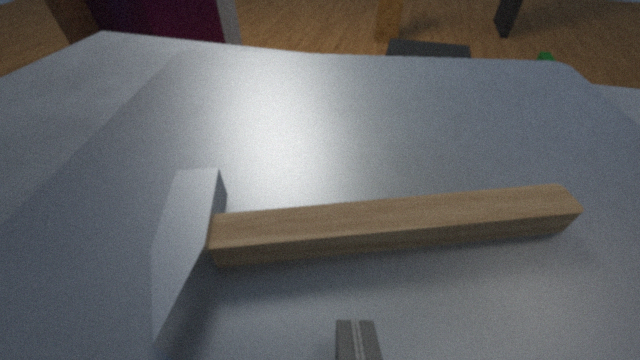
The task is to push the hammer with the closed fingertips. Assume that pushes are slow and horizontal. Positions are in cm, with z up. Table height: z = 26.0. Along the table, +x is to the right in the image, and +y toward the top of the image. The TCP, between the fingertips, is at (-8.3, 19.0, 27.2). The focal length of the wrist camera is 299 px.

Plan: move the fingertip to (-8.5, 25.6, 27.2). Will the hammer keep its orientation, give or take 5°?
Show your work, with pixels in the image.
The push goes from (353, 344) to (336, 195).
In the image, it goes mostly up.
The center of mass is at (218, 233).
The push's line passes right of the center of mass.
Pushing up, right of the center of mass, turns it counterclockwise.
Answer: No

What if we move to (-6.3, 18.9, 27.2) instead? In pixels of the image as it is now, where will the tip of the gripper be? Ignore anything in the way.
(415, 348)

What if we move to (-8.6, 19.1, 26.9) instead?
(344, 346)

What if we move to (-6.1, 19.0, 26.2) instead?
(412, 353)
